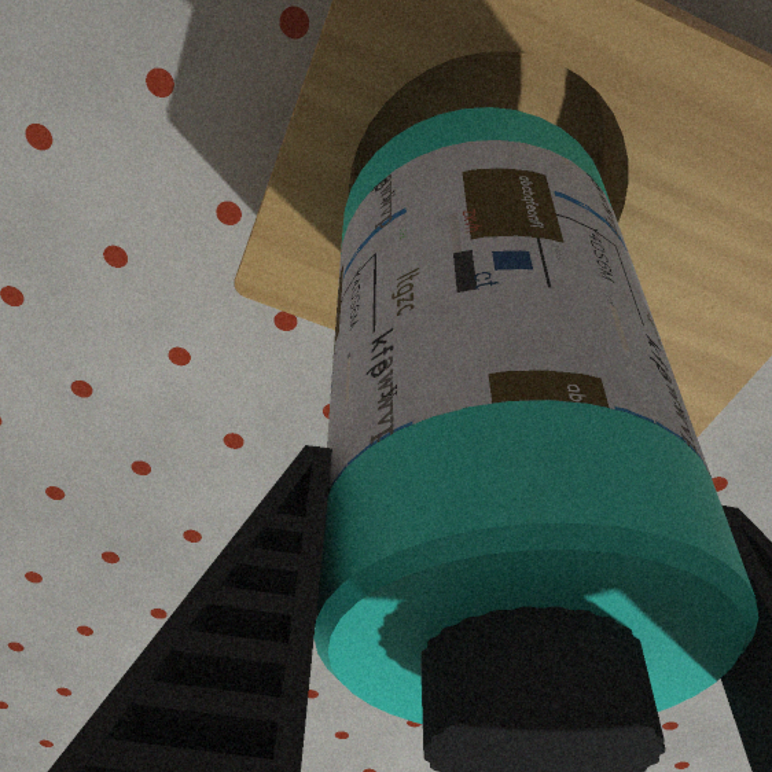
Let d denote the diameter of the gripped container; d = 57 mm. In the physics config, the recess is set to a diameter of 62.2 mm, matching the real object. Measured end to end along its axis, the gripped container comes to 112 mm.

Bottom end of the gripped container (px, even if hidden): [471, 226]
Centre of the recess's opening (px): [485, 198]
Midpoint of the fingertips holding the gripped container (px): [513, 505]
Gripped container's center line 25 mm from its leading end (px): [480, 297]
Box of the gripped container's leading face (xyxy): [352, 112, 593, 317]
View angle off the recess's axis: 23°
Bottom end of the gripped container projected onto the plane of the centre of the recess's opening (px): [469, 214]
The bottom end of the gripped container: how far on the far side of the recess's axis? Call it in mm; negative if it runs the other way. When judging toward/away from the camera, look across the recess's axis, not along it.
2.8
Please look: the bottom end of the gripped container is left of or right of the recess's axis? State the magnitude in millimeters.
4.4 mm left
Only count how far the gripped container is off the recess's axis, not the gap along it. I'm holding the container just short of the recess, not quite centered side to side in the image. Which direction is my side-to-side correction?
Rightward.
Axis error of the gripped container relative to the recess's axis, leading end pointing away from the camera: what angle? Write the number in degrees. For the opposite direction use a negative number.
-9
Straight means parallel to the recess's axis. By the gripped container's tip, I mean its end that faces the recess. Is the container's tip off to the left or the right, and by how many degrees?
The right, 2°
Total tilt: 9°
